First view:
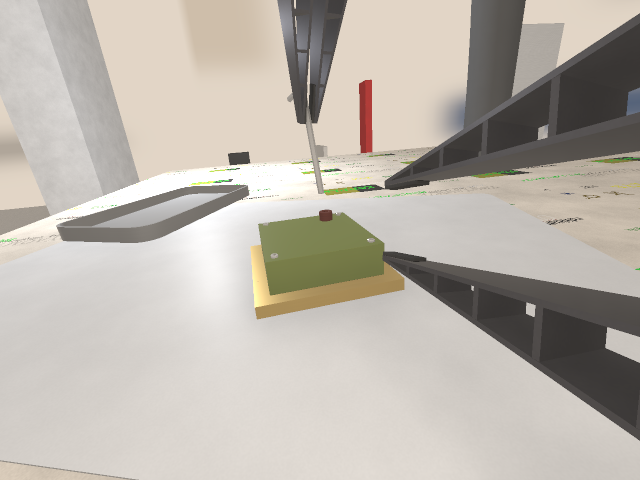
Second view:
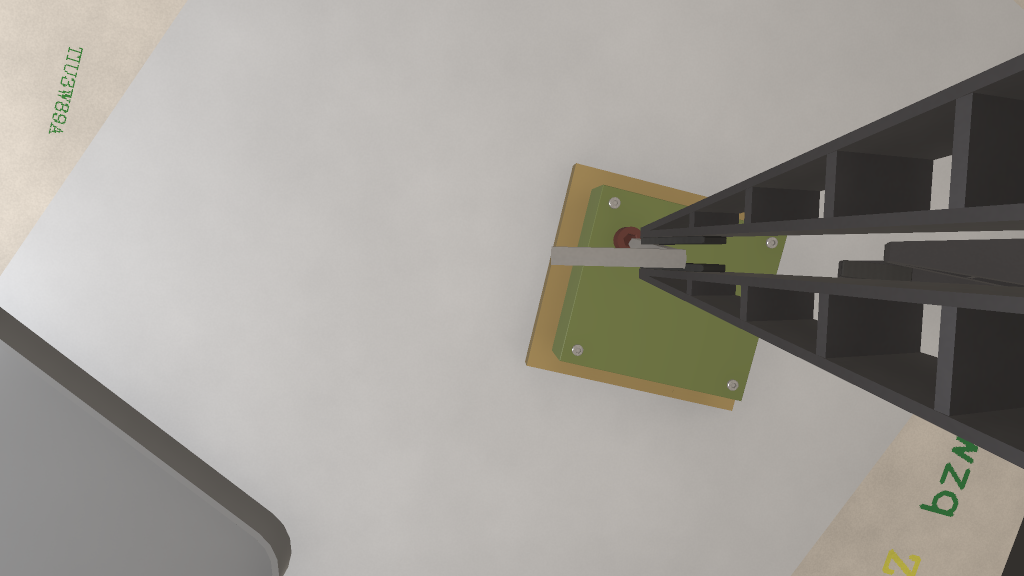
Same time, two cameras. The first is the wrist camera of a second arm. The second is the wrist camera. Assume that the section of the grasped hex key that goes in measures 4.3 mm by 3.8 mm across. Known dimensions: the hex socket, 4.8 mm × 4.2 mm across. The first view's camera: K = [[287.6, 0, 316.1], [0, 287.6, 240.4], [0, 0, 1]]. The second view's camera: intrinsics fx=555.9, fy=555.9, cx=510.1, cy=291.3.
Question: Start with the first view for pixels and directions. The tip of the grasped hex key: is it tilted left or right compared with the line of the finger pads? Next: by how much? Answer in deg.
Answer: Right, 3°
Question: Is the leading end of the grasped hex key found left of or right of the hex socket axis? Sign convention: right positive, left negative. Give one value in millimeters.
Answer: -2.2
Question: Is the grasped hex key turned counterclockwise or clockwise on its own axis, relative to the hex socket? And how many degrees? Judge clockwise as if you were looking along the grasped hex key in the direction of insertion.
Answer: Counterclockwise, 13°
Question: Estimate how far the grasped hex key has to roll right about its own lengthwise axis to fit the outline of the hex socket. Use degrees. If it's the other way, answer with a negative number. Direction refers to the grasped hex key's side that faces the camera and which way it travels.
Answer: -13
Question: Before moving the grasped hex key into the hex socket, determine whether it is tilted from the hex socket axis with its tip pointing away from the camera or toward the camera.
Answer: Toward
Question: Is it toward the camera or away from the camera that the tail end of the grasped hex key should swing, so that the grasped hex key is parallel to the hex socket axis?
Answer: Toward
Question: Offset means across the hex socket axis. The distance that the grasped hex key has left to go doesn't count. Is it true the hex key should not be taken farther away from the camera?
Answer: Yes
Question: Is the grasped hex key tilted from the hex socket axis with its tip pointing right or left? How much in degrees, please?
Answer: Right, 6°
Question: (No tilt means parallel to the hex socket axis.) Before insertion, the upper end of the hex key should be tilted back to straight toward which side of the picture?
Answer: Right
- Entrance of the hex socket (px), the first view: (325, 211)
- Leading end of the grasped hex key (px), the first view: (321, 193)
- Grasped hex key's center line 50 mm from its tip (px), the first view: (308, 120)
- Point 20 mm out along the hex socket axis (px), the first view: (323, 183)
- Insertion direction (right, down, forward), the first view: [0.07, 0.93, 0.35]
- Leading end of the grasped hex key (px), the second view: (634, 243)
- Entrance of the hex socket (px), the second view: (630, 240)
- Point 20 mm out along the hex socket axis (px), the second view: (649, 240)
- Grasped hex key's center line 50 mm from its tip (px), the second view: (657, 252)
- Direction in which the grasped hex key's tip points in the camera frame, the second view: [0.11, -0.13, 0.99]
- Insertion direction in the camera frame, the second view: [-0.07, -0.09, 0.99]
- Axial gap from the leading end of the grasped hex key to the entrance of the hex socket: 12.7 mm
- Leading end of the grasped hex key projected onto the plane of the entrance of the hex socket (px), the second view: (624, 243)
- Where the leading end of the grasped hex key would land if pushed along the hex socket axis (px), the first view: (322, 210)
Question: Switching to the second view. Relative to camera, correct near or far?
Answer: Far
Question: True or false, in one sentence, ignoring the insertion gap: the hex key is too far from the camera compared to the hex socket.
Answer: False, it is not too far from the camera.
